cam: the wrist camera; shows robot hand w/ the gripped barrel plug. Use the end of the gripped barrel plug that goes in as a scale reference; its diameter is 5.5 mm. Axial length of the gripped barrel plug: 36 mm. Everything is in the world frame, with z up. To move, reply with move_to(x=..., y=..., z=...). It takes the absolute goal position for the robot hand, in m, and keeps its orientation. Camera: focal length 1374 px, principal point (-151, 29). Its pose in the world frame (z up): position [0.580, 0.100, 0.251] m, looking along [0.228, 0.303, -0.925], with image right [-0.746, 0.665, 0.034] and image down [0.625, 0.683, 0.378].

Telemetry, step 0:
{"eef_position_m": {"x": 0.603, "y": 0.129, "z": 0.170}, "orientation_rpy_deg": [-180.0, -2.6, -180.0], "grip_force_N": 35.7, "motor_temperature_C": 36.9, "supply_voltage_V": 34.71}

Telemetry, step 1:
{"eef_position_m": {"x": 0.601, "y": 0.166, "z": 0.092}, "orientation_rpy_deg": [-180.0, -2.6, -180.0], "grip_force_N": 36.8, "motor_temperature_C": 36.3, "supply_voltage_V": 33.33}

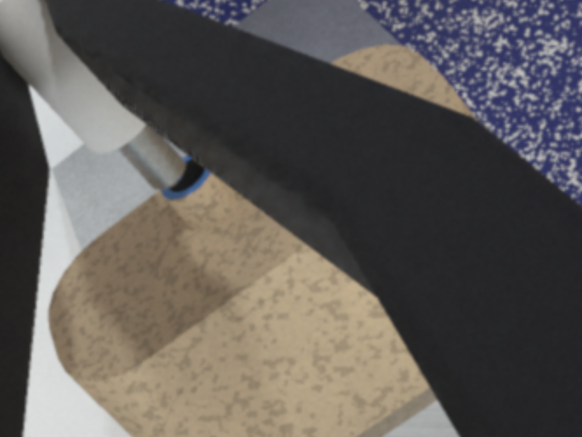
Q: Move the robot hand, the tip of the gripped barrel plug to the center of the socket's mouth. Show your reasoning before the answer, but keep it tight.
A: Now at {"x": 0.601, "y": 0.166, "z": 0.092}
Move by {"x": -0.001, "y": 0.004, "z": -0.004}
x: 0.601 - 0.001 = 0.600
y: 0.166 + 0.004 = 0.170
z: 0.092 - 0.004 = 0.088
=> move_to(x=0.600, y=0.170, z=0.088)

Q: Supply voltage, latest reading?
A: 33.33 V
